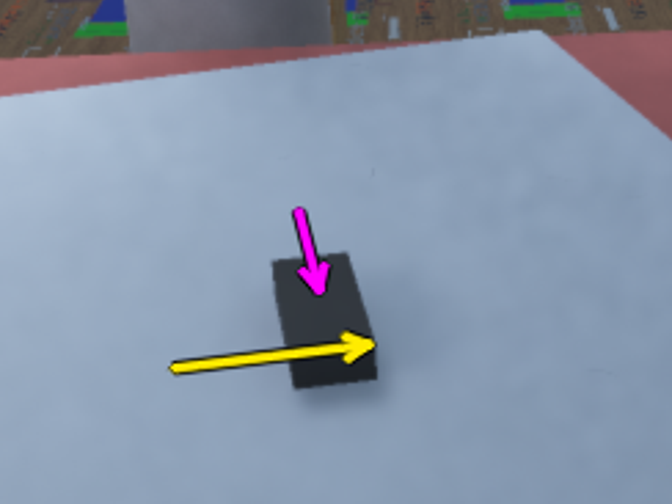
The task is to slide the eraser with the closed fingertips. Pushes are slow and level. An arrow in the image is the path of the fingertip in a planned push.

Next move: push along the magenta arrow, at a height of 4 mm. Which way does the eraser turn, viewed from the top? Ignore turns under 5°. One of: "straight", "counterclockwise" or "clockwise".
straight
